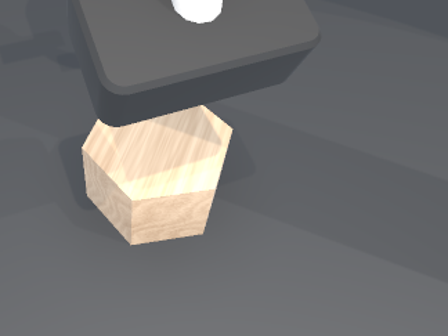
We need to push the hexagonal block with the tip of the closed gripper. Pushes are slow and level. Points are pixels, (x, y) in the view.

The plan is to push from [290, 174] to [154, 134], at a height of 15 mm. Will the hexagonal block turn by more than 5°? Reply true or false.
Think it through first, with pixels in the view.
In the view, it goes mostly left.
The center of mass is at [156, 163]. Projected to the push's height, it's at [156, 169].
The push's line passes above the center of mass.
Pushing left, above the center of mass, turns it counterclockwise.
Answer: true
